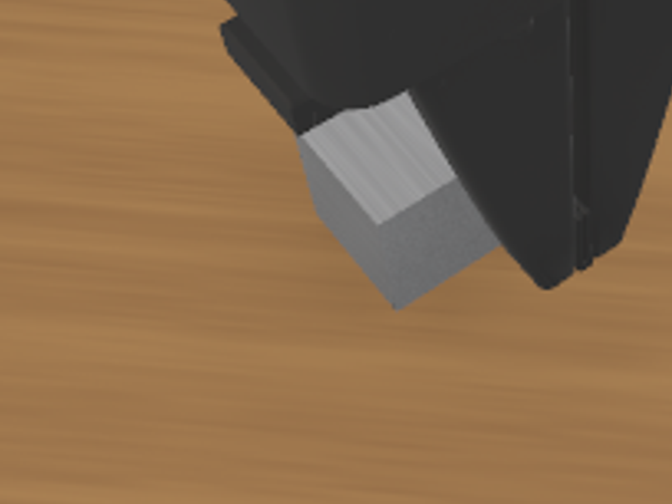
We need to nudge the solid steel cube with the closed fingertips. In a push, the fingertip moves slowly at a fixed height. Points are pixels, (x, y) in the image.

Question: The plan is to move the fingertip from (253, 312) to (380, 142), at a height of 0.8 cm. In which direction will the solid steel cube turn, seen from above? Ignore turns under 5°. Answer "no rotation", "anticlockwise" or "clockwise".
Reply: clockwise
